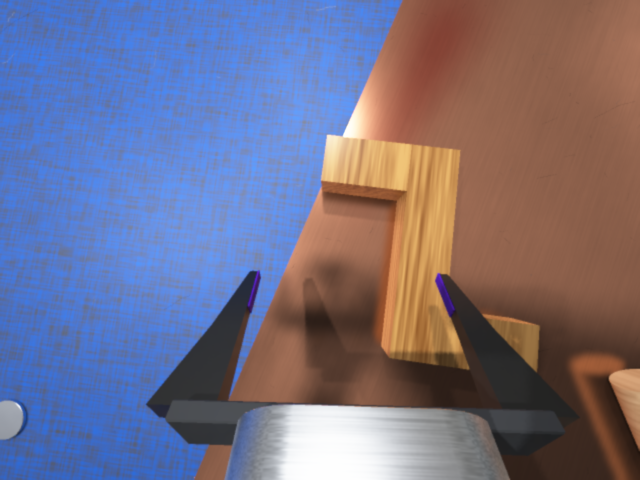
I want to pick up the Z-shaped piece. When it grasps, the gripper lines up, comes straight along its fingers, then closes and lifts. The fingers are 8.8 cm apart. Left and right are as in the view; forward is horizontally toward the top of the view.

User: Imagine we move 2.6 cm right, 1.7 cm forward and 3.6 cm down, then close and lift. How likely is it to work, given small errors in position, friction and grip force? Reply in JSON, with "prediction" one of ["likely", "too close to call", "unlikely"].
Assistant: {"prediction": "likely"}
